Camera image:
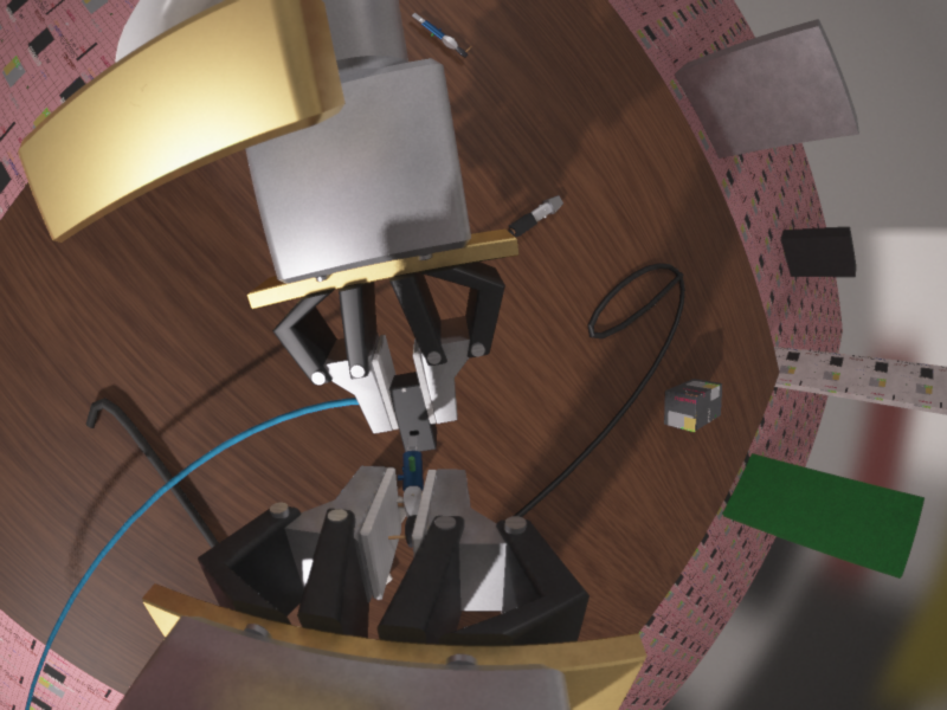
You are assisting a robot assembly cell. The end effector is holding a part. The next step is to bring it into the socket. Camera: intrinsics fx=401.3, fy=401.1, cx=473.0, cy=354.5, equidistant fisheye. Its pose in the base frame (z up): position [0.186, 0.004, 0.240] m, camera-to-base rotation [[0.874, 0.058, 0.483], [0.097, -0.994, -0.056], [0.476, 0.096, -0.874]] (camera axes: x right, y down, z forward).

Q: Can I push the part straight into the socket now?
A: No. Tilt the part's tail end 5° left and 3° toward the camera, pivoting on its tip. Turn it 9° counterclockwise, as seen from its tail end. Shift the part 1.2 mm away from the camera. Then slide it straight in.
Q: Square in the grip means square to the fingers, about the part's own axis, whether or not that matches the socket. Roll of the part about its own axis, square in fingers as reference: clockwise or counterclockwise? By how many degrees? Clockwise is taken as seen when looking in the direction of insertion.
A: Unclear from this view: somewhere between 6° clockwise and 29° counterclockwise. I'd look again from closer, or from another side.
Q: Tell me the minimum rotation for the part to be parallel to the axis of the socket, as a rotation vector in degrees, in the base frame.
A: [-2, -5, -2]
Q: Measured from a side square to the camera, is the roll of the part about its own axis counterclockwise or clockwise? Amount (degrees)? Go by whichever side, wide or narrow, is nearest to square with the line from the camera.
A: Unclear from this view: somewhere between 26° clockwise and 9° counterclockwise. I'd look again from closer, or from another side.
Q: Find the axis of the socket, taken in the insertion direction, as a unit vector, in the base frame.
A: [0.39, 0.23, -0.89]
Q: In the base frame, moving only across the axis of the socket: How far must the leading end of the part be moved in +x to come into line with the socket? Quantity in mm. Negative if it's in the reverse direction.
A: 0.4
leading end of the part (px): (412, 438)
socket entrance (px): (414, 433)
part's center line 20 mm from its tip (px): (412, 471)
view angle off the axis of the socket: 28°
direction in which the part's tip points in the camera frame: [-0.14, -0.35, 0.93]
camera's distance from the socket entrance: 15.6 cm
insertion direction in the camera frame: [-0.06, -0.29, 0.96]
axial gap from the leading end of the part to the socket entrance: 6.9 mm
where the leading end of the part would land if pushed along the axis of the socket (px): (413, 430)
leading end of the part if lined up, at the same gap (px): (412, 441)
